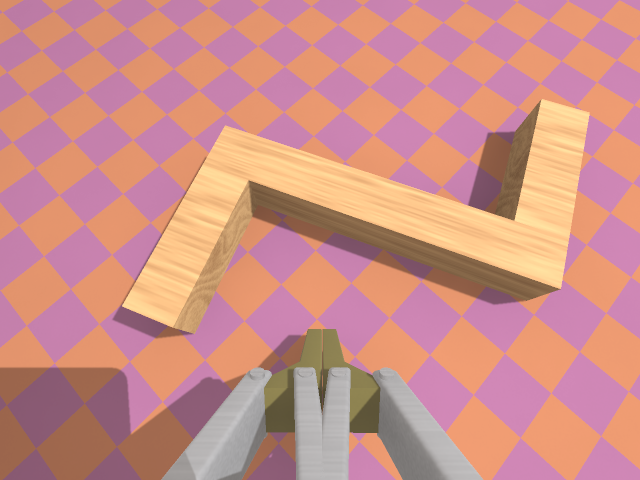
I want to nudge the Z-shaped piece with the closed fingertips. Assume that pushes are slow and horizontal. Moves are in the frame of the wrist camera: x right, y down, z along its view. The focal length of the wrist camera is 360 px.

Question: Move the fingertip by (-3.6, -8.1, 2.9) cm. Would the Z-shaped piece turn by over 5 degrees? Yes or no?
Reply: Yes

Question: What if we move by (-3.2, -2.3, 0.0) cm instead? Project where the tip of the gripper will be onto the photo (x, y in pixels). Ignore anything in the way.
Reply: (242, 291)

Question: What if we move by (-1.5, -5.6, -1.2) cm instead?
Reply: (282, 205)
